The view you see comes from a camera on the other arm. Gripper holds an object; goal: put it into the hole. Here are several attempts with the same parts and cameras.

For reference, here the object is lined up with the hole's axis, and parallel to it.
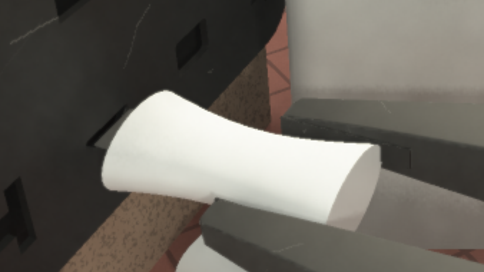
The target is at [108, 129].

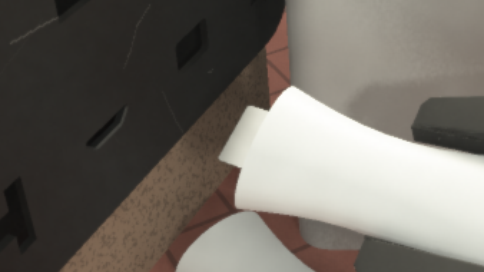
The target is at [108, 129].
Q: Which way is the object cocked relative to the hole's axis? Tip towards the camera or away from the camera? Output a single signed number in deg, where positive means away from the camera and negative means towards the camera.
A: -4
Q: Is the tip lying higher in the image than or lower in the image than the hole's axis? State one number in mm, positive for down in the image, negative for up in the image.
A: -5.9
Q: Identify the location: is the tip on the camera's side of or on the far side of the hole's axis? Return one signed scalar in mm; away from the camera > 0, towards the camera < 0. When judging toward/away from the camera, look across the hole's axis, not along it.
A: 1.9

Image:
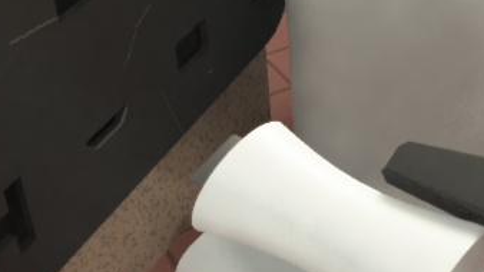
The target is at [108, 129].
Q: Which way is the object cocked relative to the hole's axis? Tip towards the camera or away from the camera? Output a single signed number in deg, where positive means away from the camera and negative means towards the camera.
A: 7
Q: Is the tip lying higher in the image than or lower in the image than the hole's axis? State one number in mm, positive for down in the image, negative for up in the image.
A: 0.0
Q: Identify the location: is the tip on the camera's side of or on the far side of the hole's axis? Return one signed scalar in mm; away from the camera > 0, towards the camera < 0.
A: 0.0

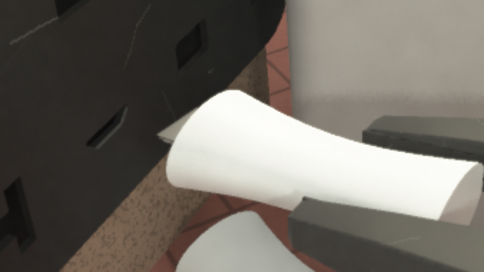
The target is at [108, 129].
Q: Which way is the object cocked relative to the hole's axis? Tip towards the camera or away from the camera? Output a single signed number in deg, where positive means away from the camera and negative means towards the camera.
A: 1
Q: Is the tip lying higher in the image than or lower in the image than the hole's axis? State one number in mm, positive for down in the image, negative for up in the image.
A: -4.3
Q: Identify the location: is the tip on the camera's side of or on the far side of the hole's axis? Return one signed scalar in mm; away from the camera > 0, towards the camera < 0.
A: -12.5

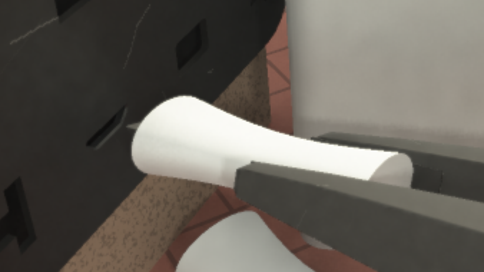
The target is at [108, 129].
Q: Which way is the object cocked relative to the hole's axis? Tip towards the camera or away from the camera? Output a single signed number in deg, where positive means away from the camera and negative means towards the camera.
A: 2
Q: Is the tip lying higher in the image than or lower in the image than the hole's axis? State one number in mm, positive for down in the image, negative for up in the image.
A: -2.7
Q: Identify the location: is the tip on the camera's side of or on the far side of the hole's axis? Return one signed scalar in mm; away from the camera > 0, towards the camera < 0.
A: 2.5

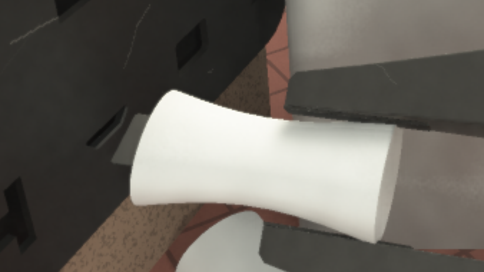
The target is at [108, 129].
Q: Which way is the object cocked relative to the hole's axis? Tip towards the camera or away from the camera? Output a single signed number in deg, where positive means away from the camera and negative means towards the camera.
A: -7
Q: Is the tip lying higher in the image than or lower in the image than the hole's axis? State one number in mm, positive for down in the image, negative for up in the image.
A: 1.4
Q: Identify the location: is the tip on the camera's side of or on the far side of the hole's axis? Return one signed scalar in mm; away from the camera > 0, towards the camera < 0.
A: -3.0

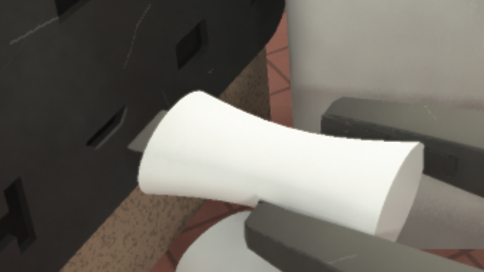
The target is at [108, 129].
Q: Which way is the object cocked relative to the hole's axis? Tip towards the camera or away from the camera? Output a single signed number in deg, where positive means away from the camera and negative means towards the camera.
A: -1
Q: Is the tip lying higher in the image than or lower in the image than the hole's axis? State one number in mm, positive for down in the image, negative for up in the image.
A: -1.4
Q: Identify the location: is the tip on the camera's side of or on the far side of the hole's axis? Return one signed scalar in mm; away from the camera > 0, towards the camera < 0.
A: -1.2

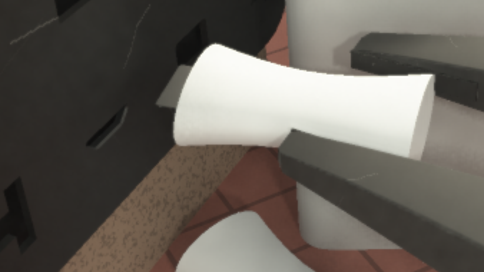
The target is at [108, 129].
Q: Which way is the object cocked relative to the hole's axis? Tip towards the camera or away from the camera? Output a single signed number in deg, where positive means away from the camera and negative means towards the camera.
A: -7
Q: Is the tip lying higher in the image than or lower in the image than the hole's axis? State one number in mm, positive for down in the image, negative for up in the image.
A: -11.8
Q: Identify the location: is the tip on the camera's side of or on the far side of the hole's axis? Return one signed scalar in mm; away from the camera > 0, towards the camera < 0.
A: 7.7
